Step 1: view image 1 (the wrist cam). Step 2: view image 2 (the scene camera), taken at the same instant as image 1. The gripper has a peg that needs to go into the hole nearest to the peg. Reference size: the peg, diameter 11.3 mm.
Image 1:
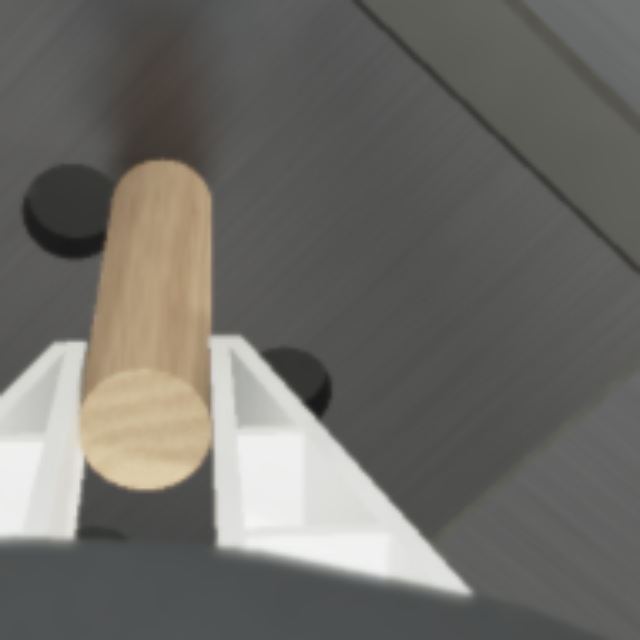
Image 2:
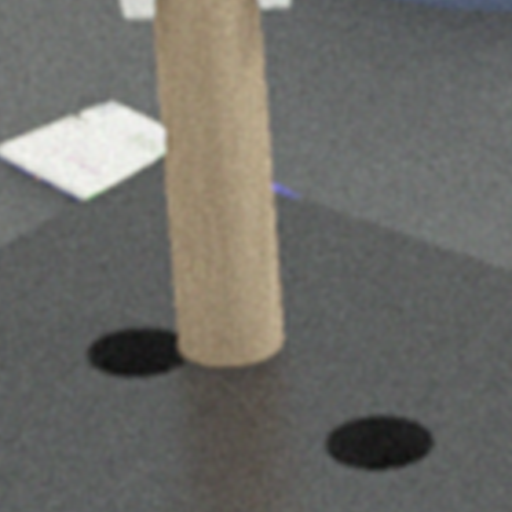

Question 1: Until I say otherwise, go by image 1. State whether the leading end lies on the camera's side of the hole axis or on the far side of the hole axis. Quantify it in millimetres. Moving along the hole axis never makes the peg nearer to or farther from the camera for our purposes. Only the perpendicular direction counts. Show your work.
Image 1: leading end at (162, 207), hole at (73, 212)
Image 2: leading end at (231, 341), hole at (138, 352)
Let g be the gap along the axis, d the offset away from image 1's camera, and s the offset to the right in image 1
s ≈ 10.0 mm
In image 1 it looks -2.1 mm out along the axis: 0.35 g + 0.93 d - 0.07 s = -2.1
In image 2 it looks 0.6 mm out along the axis: 0.88 g - 0.48 d - 0.04 s = 0.6
Solving: g = 0.3 mm, d = -1.6 mm
Answer: camera's side, 1.6 mm

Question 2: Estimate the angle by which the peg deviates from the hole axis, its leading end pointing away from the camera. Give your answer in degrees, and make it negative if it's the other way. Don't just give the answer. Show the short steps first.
Leading end at (162, 207)
50 mm back along its center line: (146, 397)
If it were straight, that would be at (157, 405)
The difference has a component of 6.7 px towards the camera
At about 10.21 px/mm, that's 6.7 / 10.21 = 0.7 mm
Its back end leans asin(0.7 / 50) = 1° that way, so its leading end points away from the camera
Answer: 1

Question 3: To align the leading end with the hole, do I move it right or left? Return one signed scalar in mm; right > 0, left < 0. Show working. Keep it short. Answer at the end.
Leading end at (162, 207), hole at (73, 212)
Gap along the axis ≈ 0.3 mm
Pushed straight in, it lands at (162, 206)
Its miss has a component of 88.1 px right
Scale that way ≈ 8.79 px/mm
Offset = 88.1 / 8.79 = 10.0 mm
Answer: -10.0
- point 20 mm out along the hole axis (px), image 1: (62, 279)
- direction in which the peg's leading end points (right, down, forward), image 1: [0.04, -0.42, 0.91]
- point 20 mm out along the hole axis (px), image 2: (128, 188)
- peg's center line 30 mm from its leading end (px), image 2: (212, 92)
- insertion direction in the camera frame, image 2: [0.06, 0.94, 0.35]
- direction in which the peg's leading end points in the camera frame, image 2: [0.08, 0.94, 0.33]
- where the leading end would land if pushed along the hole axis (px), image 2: (231, 343)

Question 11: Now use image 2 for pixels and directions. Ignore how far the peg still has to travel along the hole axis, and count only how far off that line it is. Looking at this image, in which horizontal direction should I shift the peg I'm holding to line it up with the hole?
To the left.
